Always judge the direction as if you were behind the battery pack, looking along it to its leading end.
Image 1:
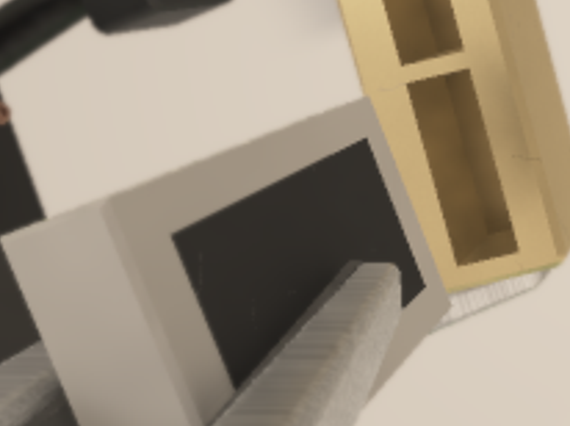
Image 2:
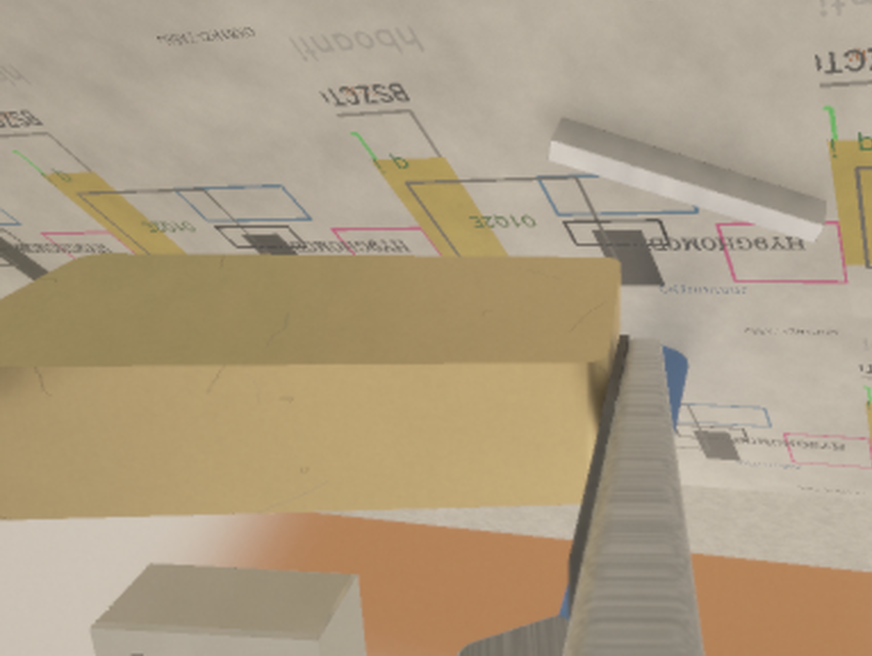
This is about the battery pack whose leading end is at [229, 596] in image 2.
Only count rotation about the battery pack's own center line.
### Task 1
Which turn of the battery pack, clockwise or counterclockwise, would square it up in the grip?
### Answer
Clockwise
